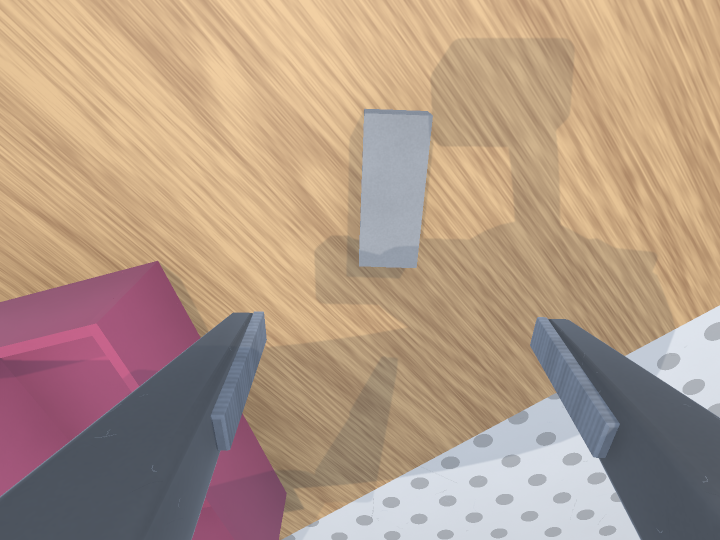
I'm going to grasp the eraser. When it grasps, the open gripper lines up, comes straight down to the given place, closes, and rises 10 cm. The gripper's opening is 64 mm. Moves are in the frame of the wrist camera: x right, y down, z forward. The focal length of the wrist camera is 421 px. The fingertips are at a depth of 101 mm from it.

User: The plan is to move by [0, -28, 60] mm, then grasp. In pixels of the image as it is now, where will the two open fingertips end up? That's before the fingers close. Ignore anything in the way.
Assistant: [301, 231] and [469, 235]

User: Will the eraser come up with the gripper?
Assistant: Yes

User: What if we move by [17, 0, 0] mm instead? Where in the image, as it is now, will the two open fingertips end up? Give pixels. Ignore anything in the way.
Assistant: [335, 325] and [602, 330]
